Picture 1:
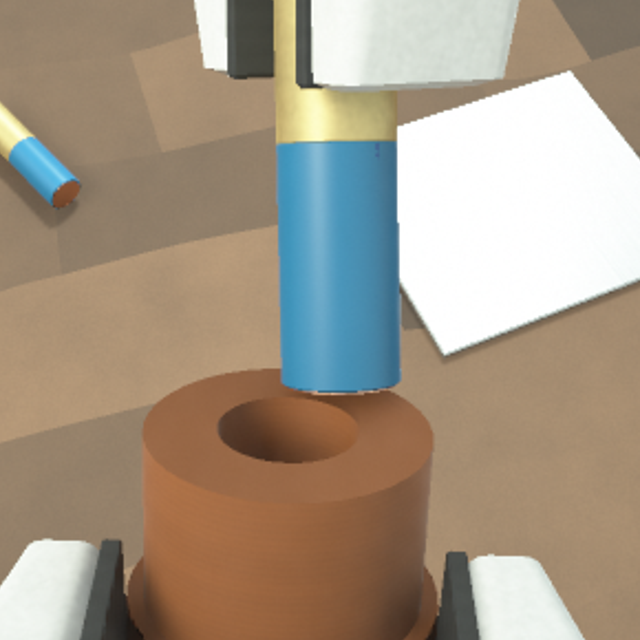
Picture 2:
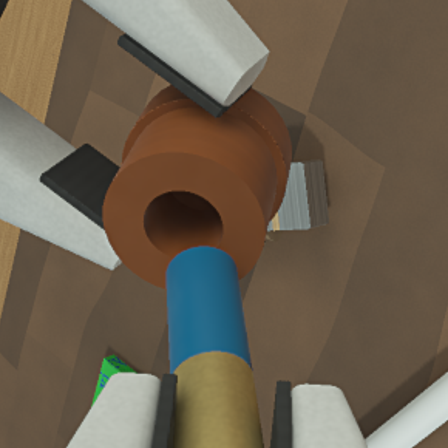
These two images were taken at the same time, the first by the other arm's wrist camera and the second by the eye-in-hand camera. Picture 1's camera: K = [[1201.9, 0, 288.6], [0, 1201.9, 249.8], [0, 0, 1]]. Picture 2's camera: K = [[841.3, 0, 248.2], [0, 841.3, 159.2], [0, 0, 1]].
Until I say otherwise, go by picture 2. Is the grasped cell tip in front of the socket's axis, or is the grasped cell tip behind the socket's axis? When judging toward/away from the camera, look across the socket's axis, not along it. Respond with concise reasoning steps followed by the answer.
Picture 2: tip at (201, 272), socket at (183, 226)
Picture 1: tip at (341, 384), socket at (288, 428)
Let g be the gap along the axis, d the offset away from picture 2's camera, and s the offset to the right in picture 2
s ≈ 4.9 mm
In picture 2 it looks 5.4 mm out along the axis: 0.56 g + 0.83 d - 0.03 s = 5.4
In picture 1 it looks 4.0 mm out along the axis: 0.89 g + 0.11 d + 0.44 s = 4.0
Solving: g = 1.4 mm, d = 5.8 mm
=> Behind
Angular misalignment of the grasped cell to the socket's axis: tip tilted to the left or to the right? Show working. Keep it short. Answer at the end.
Tip at (201, 272)
30 mm back along its center line: (217, 438)
If it were straight, that would be at (152, 421)
The difference has a component of 67.3 px to the right
At about 8.55 px/mm, that's 67.3 / 8.55 = 7.9 mm
Its rear end leans asin(7.9 / 30) = 15° that way, so its tip points to the left
=> Left
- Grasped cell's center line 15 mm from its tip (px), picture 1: (338, 213)
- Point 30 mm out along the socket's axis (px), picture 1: (300, 69)
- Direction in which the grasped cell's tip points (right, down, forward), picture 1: [0.02, 1.00, 0.06]
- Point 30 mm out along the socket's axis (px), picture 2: (128, 364)
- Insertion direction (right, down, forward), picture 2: [0.14, -0.46, 0.88]
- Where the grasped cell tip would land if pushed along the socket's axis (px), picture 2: (203, 267)
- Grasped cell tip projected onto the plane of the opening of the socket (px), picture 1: (340, 398)
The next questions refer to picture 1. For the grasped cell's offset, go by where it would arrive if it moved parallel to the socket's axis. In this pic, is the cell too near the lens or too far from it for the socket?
Too far
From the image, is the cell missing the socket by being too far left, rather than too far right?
No
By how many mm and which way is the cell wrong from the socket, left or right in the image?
4.4 mm right
